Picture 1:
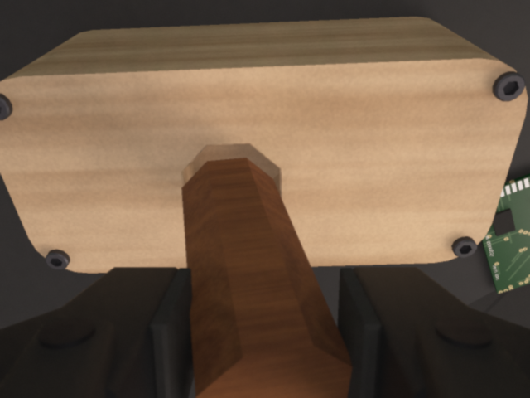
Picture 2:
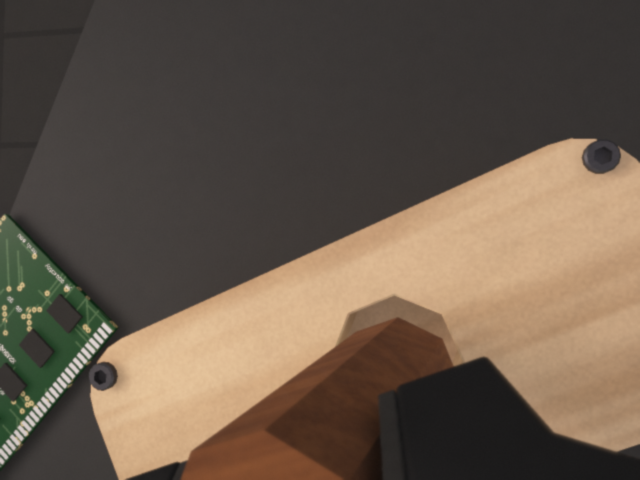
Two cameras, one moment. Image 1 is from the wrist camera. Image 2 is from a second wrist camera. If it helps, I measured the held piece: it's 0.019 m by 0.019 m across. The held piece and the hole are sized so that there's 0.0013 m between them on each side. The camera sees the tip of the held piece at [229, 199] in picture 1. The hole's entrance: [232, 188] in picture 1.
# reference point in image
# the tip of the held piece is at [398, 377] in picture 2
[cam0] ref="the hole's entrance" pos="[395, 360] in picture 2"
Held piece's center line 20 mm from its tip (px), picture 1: [243, 260]
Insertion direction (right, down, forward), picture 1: [0.00, -0.55, 0.83]
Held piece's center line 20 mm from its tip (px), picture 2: [362, 424]
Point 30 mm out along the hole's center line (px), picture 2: [380, 409]
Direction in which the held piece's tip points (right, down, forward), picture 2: [0.37, -0.07, 0.93]
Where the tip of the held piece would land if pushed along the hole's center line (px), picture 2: [400, 368]
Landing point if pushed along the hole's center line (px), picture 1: [231, 182]

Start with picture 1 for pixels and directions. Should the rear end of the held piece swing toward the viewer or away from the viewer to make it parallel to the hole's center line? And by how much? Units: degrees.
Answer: 2 deg away

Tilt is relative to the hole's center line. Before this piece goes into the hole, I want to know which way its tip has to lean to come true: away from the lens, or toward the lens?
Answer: Toward the lens

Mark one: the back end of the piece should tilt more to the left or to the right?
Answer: left

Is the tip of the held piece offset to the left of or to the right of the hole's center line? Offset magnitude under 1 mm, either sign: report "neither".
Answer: neither

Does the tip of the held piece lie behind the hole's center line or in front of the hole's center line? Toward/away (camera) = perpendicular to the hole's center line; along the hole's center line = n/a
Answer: In front

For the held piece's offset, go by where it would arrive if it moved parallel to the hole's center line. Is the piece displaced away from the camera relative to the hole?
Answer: No
